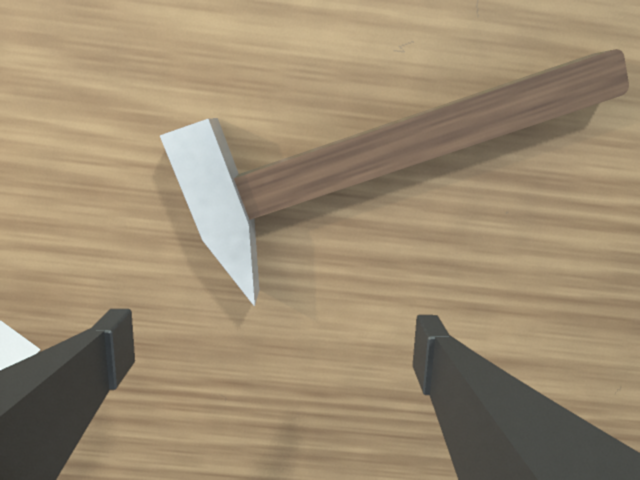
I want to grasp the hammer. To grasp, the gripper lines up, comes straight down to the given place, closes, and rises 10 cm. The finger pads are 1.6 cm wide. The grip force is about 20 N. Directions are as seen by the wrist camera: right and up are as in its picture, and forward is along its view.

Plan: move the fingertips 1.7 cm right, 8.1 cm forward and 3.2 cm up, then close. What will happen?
A finger hits the hammer on the way in.

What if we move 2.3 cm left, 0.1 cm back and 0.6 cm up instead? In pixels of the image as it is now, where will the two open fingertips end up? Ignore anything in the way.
(60, 317) and (343, 323)

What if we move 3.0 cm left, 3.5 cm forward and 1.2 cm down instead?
(91, 350) and (322, 355)

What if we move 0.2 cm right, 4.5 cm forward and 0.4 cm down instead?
(178, 324) and (397, 328)

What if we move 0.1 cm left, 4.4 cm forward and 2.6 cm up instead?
(170, 252) and (391, 257)

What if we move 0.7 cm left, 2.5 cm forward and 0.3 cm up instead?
(139, 314) and (382, 319)

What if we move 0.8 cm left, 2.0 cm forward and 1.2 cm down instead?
(132, 358) and (382, 362)

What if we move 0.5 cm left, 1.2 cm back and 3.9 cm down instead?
(104, 473) and (405, 476)

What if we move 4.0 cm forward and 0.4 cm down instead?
(170, 326) and (395, 330)
